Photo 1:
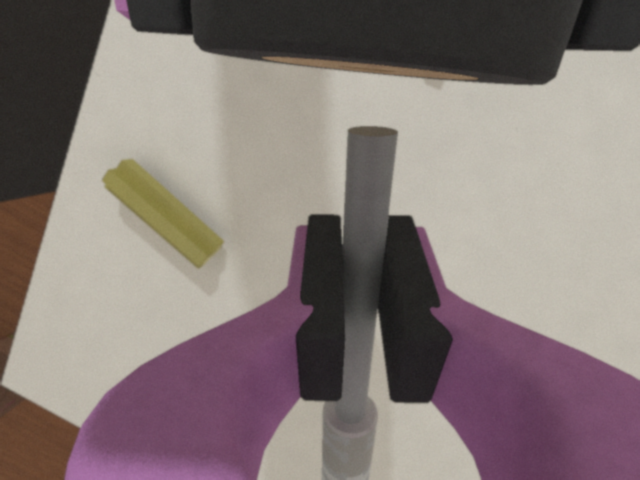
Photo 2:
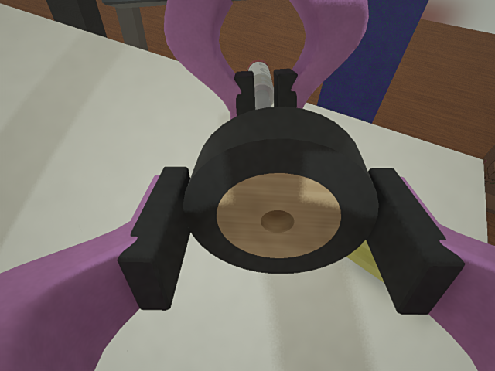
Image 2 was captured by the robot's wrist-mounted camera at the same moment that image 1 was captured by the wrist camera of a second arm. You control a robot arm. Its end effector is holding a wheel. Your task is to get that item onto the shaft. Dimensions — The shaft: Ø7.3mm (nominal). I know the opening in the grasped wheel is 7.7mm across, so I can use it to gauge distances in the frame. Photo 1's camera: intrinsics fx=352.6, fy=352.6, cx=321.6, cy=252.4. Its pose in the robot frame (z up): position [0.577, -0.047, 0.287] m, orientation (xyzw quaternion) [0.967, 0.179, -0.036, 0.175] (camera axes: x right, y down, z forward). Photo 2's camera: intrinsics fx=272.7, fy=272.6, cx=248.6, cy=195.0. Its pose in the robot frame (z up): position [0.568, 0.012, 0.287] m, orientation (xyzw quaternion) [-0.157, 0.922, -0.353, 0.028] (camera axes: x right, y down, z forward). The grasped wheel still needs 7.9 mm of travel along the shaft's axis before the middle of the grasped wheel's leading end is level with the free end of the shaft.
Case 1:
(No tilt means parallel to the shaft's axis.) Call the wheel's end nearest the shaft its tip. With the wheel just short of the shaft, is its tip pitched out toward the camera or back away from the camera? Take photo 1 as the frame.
Out toward the camera

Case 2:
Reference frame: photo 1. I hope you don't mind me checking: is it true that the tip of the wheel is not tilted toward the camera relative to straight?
No

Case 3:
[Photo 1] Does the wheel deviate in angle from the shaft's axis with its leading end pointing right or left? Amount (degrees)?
Left, 4°

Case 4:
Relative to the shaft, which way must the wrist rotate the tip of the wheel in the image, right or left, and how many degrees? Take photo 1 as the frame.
Right, 4 degrees
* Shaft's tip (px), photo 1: (372, 130)
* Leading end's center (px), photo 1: (367, 69)
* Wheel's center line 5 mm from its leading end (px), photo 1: (373, 25)
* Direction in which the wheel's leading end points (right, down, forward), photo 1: [-0.09, 0.89, 0.44]
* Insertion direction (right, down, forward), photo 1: [-0.01, 0.86, 0.51]
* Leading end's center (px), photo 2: (277, 183)
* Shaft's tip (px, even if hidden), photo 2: (270, 167)
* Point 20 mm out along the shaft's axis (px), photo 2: (276, 212)
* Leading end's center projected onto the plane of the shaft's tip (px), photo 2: (274, 167)
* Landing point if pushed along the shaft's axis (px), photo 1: (363, 130)
